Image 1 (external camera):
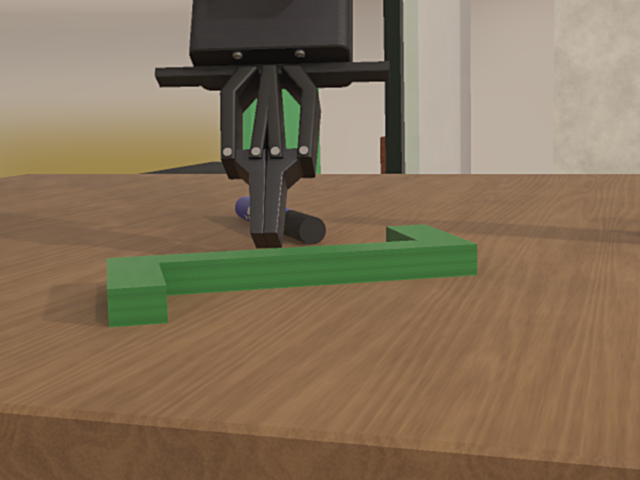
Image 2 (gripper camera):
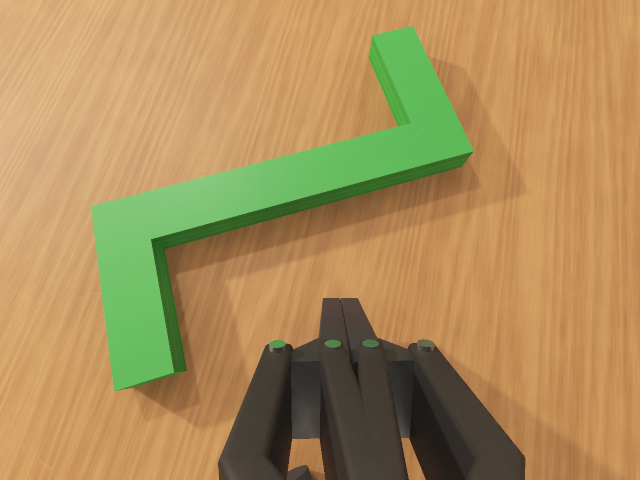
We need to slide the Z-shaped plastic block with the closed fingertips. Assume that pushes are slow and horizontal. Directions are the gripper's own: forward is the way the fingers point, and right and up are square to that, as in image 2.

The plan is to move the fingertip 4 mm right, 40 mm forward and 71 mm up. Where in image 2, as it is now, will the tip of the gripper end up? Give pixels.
(343, 146)

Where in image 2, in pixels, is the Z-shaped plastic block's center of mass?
(289, 185)

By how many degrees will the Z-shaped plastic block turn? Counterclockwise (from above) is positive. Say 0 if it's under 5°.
14

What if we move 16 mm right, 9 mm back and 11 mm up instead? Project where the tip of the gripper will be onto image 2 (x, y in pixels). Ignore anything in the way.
(386, 308)
